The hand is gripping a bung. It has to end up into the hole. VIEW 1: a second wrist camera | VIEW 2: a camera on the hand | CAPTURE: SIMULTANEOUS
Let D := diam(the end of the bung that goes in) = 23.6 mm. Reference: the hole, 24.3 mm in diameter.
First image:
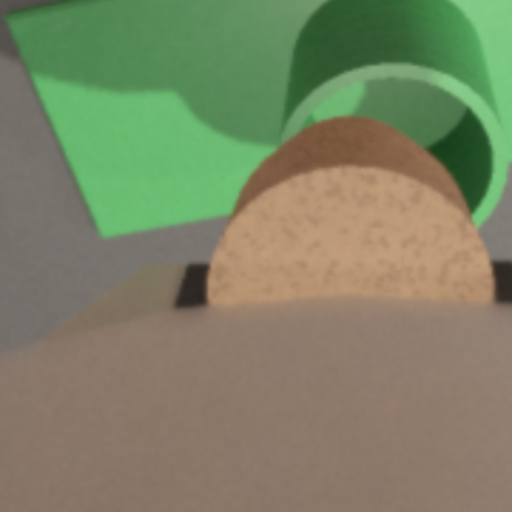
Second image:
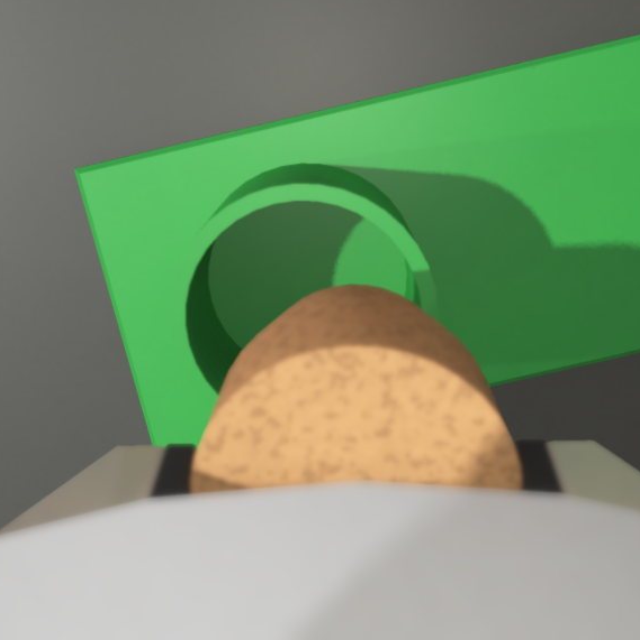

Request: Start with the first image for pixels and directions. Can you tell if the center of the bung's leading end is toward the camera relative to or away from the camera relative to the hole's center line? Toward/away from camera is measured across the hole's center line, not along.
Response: toward

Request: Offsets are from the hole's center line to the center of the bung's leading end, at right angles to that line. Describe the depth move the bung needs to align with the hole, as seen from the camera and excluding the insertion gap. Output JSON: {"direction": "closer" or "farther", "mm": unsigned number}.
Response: {"direction": "farther", "mm": 3.2}

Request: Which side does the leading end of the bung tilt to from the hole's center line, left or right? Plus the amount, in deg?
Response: 1 degree left

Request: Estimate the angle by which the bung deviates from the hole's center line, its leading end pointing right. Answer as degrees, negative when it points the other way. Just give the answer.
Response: -1

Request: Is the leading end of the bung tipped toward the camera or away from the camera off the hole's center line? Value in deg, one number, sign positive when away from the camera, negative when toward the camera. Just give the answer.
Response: 9

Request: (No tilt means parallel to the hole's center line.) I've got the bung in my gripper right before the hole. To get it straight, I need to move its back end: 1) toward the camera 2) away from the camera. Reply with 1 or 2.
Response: 2
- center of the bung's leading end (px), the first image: (349, 192)
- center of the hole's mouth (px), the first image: (392, 168)
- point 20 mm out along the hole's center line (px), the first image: (396, 271)
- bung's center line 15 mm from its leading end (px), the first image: (350, 256)
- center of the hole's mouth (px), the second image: (303, 318)
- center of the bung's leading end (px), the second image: (354, 372)
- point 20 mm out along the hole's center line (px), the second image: (298, 368)
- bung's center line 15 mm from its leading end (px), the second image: (355, 447)
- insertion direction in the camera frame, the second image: [-0.02, -0.20, 0.98]
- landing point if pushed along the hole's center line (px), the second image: (352, 346)
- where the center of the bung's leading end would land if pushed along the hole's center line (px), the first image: (350, 145)

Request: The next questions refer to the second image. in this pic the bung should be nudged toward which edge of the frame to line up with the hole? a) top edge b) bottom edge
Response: a

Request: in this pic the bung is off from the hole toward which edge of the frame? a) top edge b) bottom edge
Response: b

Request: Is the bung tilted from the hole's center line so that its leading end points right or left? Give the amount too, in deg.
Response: 1 degree right

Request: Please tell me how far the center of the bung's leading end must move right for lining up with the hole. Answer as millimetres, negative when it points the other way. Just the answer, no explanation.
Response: -5.0

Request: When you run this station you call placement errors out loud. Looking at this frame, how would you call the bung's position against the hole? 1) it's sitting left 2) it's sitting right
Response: 2
